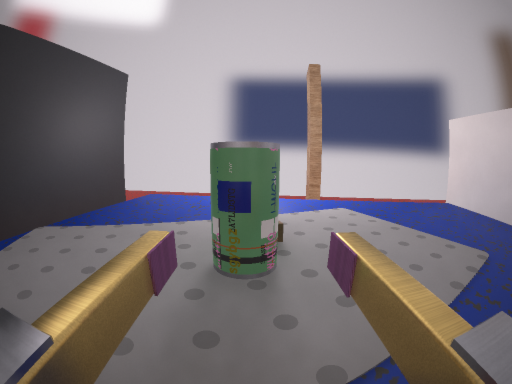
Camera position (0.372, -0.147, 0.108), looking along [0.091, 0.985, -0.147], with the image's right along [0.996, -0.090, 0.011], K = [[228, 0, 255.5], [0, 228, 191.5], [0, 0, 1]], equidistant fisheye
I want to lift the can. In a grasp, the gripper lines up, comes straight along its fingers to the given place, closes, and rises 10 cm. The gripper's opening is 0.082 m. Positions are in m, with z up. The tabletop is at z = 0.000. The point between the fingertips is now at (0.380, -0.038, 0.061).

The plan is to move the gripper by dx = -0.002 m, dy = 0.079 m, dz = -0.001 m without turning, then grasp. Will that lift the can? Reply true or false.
false
